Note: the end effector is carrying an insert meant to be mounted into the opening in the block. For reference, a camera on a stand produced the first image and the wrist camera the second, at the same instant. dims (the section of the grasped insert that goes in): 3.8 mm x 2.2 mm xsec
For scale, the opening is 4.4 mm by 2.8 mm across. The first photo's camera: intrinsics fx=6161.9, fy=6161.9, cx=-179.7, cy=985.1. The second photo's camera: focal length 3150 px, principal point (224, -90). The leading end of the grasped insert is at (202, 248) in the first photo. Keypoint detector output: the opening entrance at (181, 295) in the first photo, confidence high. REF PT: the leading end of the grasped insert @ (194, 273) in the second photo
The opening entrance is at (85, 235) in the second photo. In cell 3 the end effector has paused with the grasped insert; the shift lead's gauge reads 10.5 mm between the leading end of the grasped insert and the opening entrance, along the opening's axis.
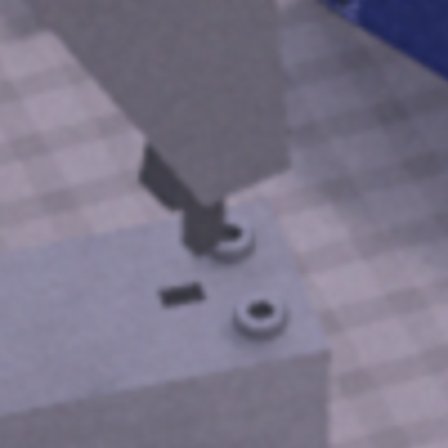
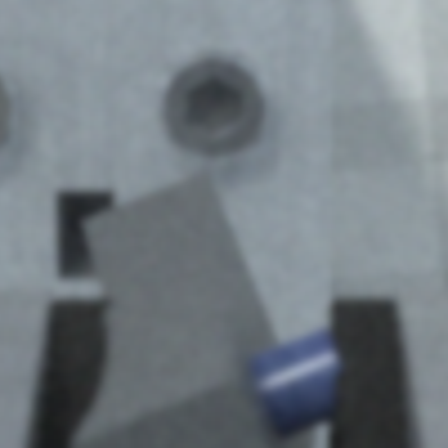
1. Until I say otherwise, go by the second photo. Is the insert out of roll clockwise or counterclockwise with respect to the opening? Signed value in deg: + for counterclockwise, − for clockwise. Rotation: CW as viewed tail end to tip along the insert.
22.2

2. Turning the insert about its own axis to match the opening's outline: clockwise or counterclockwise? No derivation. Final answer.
Clockwise

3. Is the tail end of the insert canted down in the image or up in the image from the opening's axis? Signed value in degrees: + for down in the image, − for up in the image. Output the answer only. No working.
-1.3

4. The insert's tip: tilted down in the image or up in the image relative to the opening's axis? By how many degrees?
Down, 1.3 degrees

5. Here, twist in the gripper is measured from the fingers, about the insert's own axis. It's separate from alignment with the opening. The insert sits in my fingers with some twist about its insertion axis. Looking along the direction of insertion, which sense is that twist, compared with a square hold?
Counterclockwise

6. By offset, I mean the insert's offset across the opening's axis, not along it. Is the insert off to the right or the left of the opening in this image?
The right

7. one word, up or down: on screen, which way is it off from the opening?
up

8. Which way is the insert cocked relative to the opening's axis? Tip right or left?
Left

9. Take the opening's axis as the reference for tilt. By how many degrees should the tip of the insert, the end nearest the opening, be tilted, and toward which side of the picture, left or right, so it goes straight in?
2.0° to the right
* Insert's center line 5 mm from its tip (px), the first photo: (203, 210)
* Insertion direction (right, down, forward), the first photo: [0.06, 0.66, 0.75]
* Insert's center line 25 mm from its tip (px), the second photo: (211, 431)
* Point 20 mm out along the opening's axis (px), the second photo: (64, 351)
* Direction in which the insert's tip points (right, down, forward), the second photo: [-0.03, -0.11, 0.99]
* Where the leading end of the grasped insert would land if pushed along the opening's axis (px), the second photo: (196, 217)
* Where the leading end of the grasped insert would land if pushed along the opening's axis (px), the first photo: (204, 328)
